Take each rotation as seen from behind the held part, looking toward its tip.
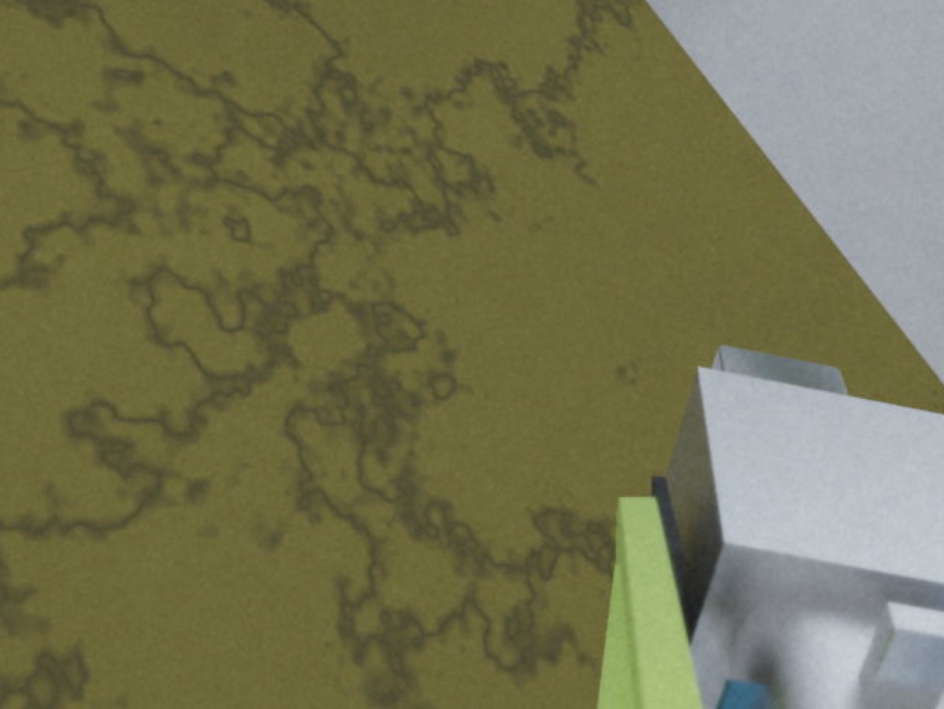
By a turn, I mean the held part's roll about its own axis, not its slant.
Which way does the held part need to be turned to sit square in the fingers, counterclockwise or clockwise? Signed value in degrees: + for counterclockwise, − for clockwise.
12
